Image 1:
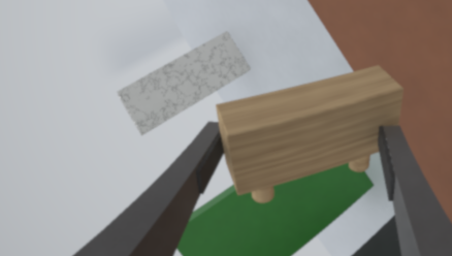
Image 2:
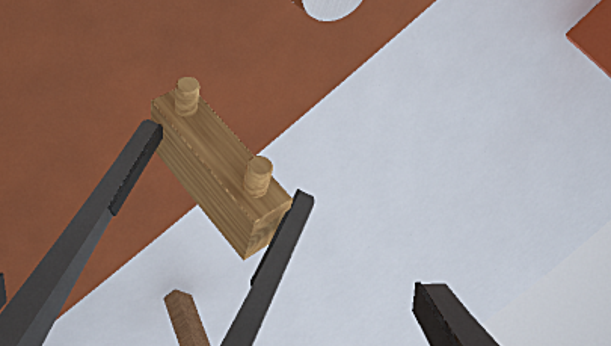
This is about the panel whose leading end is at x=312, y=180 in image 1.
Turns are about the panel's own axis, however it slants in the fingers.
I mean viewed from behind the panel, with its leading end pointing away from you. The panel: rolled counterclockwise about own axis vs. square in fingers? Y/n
Yes

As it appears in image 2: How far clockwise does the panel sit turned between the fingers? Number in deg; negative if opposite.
26

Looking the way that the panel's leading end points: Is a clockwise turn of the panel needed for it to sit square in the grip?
Yes

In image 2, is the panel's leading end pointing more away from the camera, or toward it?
Toward

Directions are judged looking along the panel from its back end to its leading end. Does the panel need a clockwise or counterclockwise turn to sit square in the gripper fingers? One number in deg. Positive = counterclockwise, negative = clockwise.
-26

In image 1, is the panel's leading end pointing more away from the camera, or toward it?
Away
